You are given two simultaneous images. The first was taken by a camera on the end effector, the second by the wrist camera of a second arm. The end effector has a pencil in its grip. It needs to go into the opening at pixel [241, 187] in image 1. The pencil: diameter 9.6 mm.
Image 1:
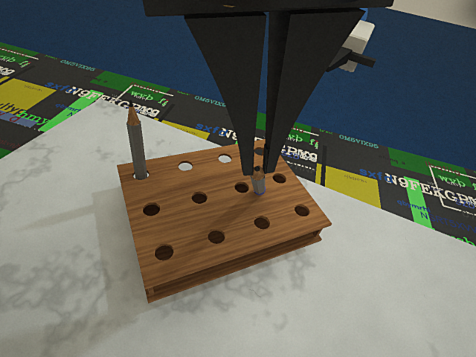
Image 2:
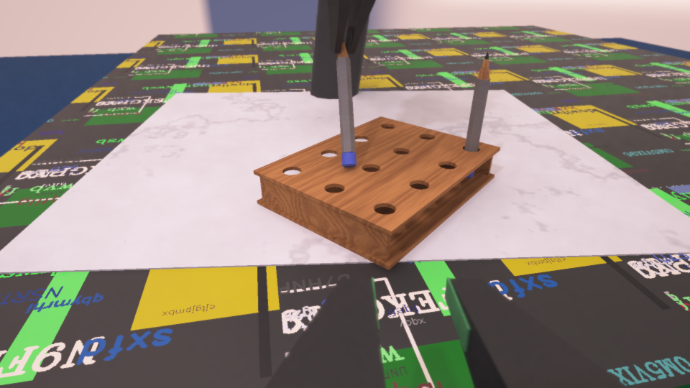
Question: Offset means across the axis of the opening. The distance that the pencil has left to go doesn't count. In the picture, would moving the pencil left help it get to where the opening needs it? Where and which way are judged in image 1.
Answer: Yes
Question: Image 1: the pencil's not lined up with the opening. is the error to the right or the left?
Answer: to the right
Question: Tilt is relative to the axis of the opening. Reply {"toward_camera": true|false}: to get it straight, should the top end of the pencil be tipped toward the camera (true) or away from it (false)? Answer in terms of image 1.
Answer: {"toward_camera": false}
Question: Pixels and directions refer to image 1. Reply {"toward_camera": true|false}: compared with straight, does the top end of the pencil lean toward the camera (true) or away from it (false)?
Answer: {"toward_camera": true}
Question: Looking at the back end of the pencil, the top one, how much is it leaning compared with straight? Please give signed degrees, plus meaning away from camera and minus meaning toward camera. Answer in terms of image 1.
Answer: -36.5°
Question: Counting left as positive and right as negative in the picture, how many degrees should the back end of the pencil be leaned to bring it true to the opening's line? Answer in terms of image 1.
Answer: -4.5°
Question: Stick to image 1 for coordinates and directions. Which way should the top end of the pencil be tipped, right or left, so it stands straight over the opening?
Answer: It should be tipped right.
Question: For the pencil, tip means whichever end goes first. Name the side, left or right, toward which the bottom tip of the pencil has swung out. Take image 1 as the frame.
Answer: right
